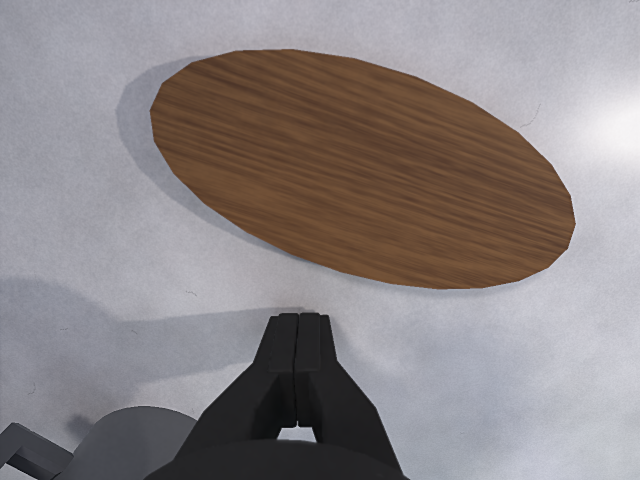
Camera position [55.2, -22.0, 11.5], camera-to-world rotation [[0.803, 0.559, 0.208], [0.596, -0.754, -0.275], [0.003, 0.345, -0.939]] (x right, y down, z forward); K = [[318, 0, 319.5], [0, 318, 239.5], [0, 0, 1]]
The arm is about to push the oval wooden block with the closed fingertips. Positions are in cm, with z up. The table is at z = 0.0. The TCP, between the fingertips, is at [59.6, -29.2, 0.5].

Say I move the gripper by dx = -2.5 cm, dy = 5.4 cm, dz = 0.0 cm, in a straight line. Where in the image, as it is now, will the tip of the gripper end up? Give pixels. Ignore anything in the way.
[331, 201]

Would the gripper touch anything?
Yes.

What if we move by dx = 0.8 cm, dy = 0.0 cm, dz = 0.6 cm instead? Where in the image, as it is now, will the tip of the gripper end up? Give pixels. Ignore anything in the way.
[315, 357]

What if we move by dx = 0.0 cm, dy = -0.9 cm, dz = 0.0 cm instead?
[287, 352]
